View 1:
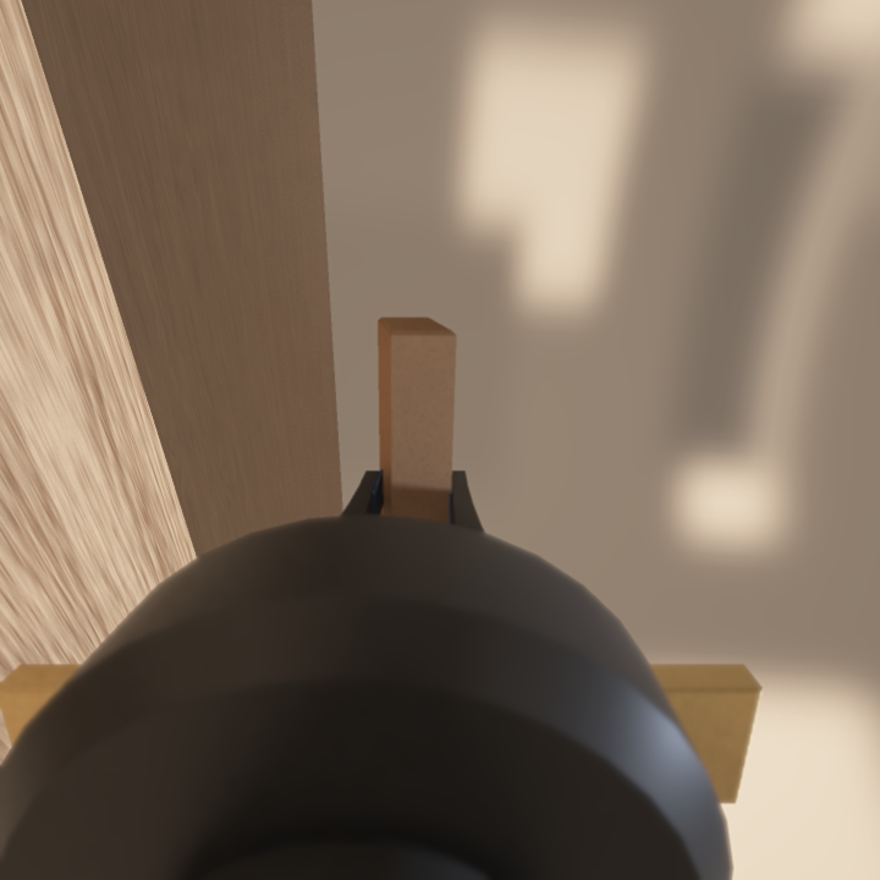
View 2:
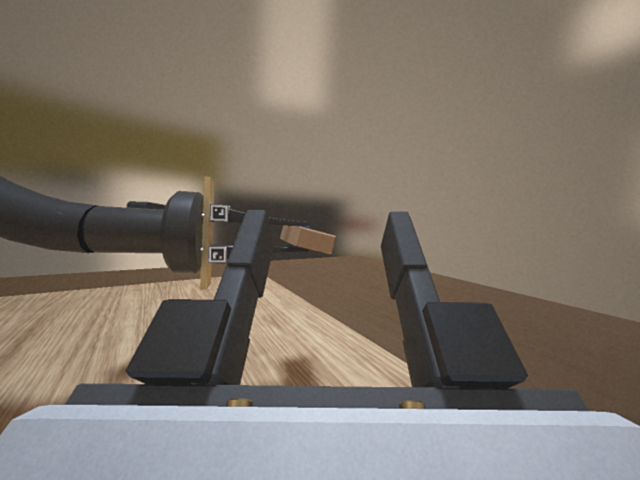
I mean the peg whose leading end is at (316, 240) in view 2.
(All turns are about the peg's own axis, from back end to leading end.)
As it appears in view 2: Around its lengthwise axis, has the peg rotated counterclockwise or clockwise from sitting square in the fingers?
clockwise

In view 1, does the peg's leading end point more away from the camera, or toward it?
away

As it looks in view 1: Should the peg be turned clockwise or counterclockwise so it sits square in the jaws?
clockwise

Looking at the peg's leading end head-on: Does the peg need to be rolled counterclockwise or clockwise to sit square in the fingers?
counterclockwise

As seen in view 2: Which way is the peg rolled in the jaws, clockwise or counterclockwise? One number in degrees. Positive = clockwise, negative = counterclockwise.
12.0

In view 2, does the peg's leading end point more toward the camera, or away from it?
toward
